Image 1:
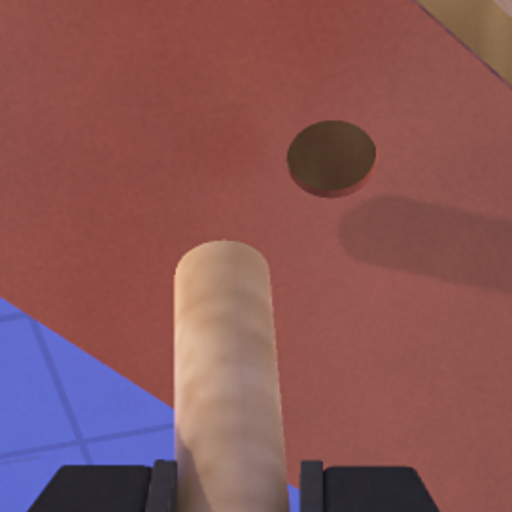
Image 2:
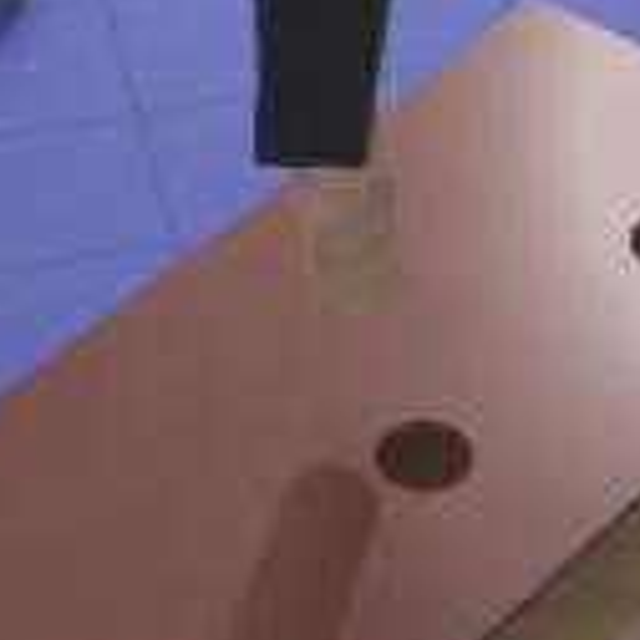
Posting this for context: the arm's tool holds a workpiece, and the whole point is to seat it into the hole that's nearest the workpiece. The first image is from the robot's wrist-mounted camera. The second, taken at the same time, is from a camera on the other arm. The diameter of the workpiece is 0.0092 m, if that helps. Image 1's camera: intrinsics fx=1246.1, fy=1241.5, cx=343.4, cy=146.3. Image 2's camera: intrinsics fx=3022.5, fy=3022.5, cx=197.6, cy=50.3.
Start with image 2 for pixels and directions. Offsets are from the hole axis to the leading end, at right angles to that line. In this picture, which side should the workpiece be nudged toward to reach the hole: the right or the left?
It should be nudged toward the right.

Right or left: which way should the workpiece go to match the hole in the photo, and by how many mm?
Right, 6 mm

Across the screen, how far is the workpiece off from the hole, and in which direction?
6 mm to the left

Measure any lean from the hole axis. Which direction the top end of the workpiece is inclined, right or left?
It is inclined to the left.

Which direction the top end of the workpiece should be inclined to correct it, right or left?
It should be inclined to the right.

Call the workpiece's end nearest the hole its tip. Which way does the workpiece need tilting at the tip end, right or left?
Left

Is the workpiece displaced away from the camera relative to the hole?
Yes

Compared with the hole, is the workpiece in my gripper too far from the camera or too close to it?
It's too far from the camera.

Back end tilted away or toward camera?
toward
